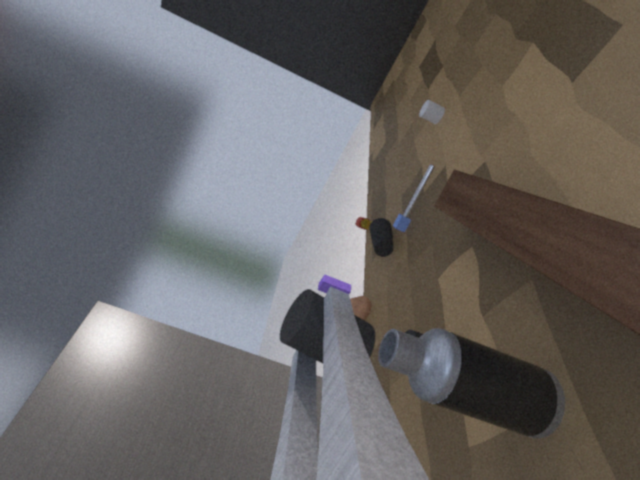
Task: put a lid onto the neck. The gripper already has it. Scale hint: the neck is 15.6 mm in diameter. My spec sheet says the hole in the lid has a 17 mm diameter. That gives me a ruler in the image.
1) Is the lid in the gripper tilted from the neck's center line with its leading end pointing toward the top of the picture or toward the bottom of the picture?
down
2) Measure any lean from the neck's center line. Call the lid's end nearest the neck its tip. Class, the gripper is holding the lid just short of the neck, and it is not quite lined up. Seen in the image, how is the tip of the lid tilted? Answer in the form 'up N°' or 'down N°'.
down 8°
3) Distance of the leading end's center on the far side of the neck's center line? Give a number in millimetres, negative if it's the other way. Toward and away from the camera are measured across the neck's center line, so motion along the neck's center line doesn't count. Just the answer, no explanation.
-3.9
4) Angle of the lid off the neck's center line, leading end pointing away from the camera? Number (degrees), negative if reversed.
8
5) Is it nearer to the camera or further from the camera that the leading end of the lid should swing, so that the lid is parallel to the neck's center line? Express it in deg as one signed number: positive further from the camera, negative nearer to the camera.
-8
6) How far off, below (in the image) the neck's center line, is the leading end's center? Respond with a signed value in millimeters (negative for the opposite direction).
4.5
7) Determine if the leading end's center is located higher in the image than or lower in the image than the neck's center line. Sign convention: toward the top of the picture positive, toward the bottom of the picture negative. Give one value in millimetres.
-4.5
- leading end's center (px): (357, 349)
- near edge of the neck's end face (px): (396, 350)
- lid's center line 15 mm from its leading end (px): (326, 331)
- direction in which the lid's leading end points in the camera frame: [0.81, 0.51, 0.28]
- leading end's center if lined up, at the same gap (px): (358, 336)
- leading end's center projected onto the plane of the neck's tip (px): (388, 360)
